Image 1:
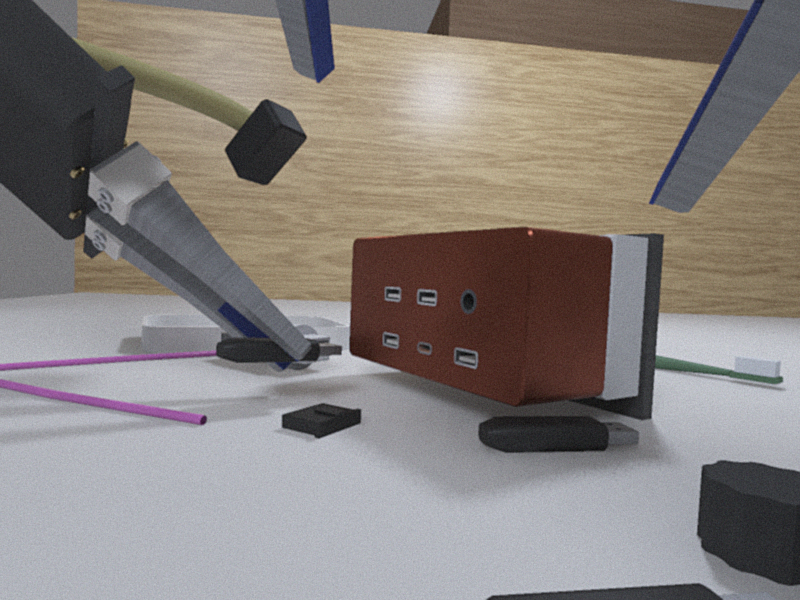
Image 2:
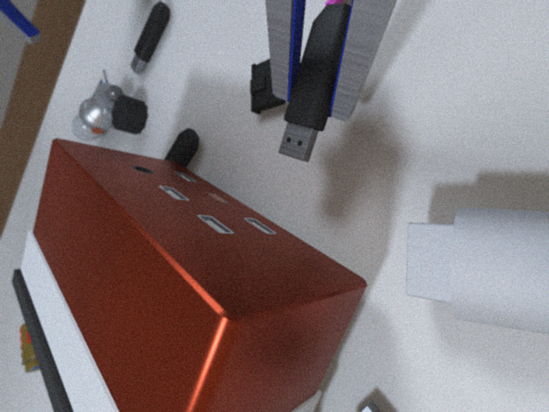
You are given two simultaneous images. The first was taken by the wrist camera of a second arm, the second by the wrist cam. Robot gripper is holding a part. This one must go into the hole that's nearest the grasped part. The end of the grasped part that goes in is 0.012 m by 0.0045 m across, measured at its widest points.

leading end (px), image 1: [335, 349]
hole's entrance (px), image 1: [390, 340]
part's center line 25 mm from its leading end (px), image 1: [284, 349]
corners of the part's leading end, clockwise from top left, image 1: [329, 342], [342, 345], [342, 355], [329, 352]
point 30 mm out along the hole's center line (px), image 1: [334, 342]
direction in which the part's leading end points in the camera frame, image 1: [0.81, 0.04, 0.58]
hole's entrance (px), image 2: [259, 225]
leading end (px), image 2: [293, 157]
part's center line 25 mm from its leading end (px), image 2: [314, 90]
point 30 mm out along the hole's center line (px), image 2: [287, 152]
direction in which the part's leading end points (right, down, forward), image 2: [-0.29, 0.94, 0.20]
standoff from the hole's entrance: 28.9 mm
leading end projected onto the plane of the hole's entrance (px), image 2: [266, 226]
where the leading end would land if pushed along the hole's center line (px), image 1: [389, 346]
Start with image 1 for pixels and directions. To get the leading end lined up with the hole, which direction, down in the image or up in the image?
up
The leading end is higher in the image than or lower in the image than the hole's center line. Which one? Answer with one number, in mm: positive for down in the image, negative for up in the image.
3.2
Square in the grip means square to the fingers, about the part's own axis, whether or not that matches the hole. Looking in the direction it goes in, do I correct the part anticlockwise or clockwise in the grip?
anticlockwise
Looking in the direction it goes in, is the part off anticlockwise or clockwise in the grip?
clockwise
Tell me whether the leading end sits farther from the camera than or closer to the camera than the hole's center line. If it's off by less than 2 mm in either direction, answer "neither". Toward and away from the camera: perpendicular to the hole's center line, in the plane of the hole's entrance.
neither
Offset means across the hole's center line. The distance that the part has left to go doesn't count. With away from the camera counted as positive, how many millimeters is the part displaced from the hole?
1.2 mm
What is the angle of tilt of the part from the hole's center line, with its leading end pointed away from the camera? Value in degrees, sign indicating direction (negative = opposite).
3
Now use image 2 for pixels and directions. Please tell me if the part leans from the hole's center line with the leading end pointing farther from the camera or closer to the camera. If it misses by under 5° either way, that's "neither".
neither
